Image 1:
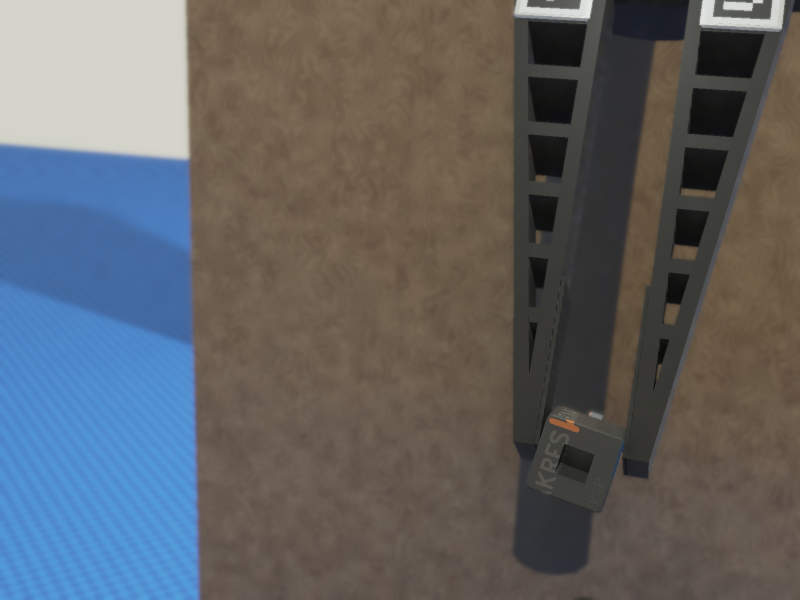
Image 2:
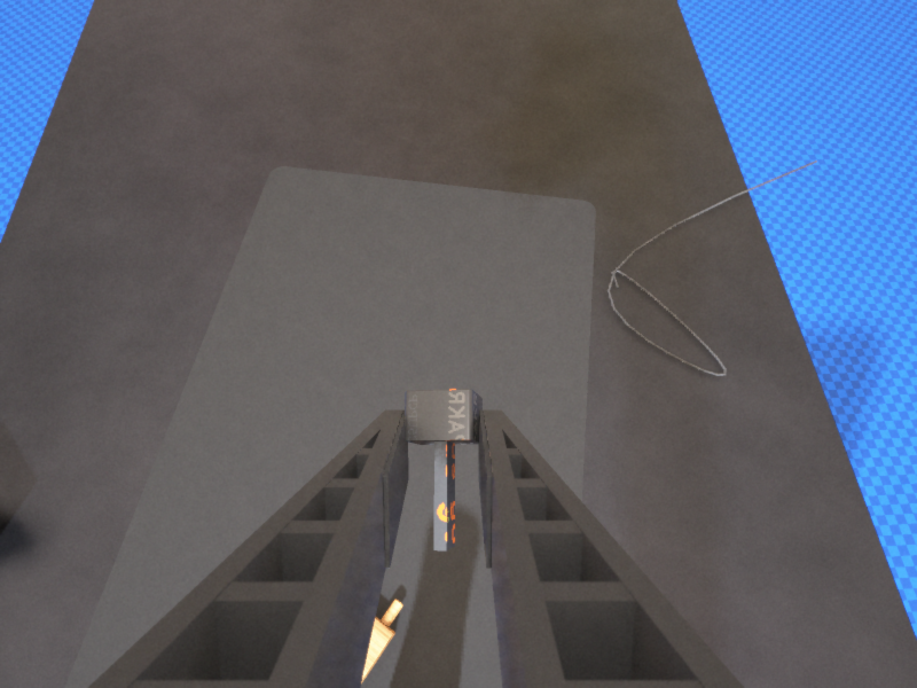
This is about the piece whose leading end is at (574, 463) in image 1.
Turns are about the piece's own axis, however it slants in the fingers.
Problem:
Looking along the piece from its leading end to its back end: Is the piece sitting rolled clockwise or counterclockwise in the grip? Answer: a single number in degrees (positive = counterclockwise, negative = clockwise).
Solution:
-11
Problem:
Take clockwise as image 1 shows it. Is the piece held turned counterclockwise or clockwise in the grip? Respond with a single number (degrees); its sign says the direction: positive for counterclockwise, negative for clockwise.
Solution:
-11
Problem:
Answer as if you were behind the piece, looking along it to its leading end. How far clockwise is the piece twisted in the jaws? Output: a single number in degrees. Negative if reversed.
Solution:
-11
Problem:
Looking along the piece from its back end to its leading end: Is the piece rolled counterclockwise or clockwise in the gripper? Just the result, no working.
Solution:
Counterclockwise
